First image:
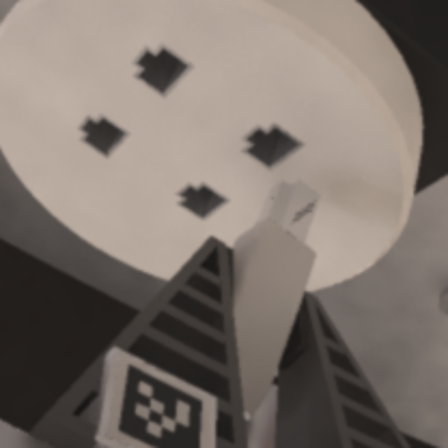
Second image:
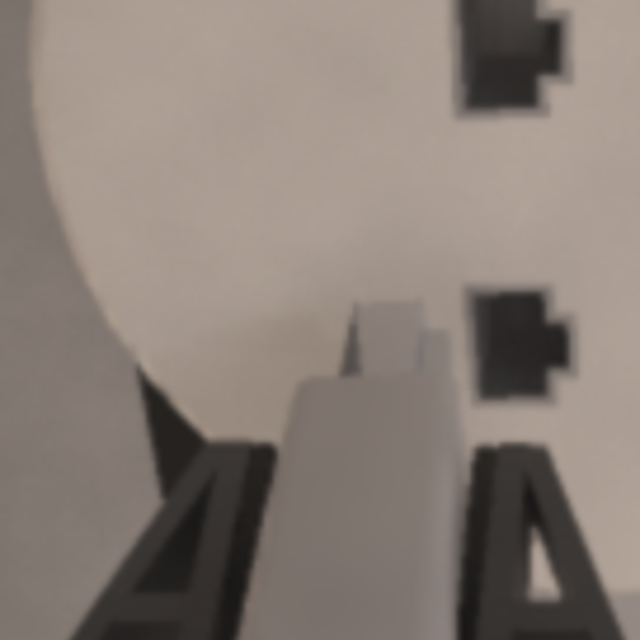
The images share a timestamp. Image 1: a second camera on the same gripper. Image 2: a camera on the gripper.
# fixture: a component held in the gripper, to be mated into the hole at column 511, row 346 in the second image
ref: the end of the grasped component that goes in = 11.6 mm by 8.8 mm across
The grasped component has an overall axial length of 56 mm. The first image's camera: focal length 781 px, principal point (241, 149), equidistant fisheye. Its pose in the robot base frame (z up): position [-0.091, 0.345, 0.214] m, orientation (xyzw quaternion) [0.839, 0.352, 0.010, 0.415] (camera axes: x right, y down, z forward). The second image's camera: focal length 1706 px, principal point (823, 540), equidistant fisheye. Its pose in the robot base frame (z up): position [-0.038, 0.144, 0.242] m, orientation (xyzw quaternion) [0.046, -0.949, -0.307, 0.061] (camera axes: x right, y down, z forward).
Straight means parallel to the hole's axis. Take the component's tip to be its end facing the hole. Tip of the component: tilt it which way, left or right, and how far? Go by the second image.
2.8° to the right

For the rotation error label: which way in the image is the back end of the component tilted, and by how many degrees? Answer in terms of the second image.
Right, 2.8°

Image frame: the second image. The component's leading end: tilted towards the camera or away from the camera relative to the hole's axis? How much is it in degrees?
Away, 1.0°

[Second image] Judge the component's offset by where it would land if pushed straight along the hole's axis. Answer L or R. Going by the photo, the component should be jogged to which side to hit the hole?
R

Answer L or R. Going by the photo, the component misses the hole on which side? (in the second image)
L

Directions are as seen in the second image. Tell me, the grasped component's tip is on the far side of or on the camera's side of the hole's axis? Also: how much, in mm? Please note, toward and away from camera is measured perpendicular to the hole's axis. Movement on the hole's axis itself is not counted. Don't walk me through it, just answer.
Camera's side, 0.3 mm

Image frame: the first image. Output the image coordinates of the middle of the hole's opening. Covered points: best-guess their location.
(272, 147)

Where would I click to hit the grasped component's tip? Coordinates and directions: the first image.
(295, 197)

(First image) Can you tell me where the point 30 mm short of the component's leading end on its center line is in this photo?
(255, 300)

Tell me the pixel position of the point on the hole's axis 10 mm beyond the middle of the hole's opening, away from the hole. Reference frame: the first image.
(261, 179)

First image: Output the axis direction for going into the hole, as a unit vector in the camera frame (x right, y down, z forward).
[0.27, -0.70, 0.66]

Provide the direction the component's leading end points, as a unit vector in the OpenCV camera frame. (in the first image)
[0.32, -0.68, 0.66]

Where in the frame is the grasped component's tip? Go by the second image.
(394, 354)

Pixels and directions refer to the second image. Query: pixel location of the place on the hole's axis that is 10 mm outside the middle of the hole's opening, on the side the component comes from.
(503, 399)

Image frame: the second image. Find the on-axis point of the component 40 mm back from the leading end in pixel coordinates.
(358, 615)

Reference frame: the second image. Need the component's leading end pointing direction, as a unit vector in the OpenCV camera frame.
[-0.14, -0.58, 0.80]

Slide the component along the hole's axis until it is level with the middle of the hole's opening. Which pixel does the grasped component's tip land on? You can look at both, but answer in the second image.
(402, 323)

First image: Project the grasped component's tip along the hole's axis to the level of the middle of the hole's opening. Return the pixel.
(301, 177)

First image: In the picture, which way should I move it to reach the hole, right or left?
left

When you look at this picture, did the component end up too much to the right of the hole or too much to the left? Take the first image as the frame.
right
